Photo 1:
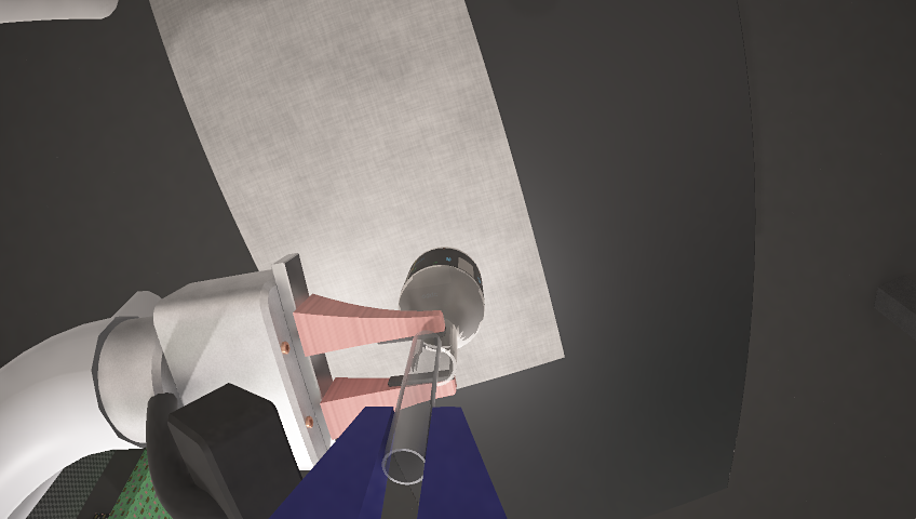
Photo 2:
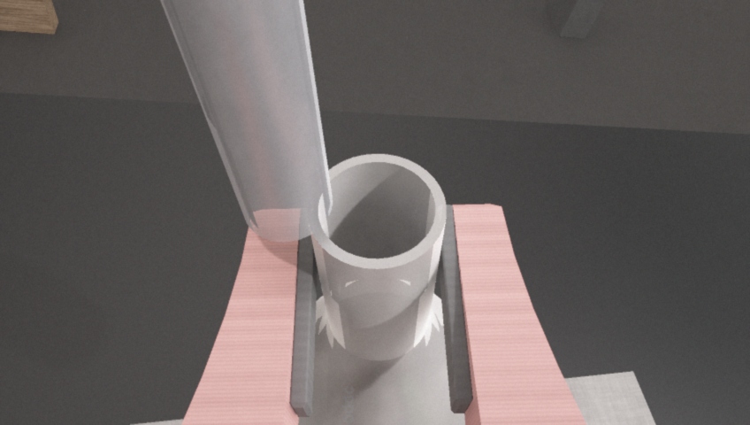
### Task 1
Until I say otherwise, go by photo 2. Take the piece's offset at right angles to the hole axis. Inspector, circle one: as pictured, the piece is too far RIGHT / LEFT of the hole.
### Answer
Left
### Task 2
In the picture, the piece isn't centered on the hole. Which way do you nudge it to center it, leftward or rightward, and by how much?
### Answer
Rightward, 11 mm
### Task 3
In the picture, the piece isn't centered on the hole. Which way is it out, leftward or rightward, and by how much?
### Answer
Leftward, 11 mm
